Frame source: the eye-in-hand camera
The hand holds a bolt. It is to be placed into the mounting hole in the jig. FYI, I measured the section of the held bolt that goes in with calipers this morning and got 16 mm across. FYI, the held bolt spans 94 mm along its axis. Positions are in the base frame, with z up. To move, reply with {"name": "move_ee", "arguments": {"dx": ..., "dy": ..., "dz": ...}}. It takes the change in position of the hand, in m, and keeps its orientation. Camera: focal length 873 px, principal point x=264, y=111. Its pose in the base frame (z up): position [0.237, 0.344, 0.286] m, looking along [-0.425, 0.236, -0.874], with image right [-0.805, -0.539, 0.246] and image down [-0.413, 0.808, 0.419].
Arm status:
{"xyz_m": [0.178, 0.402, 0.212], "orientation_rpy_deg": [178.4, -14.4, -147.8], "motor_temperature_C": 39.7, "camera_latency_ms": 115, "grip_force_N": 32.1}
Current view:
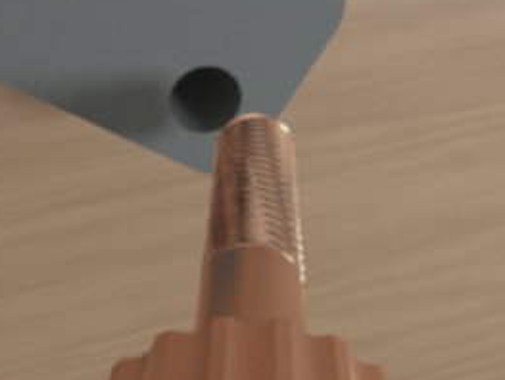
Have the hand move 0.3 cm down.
{"name": "move_ee", "arguments": {"dx": 0.000, "dy": 0.000, "dz": -0.003}}
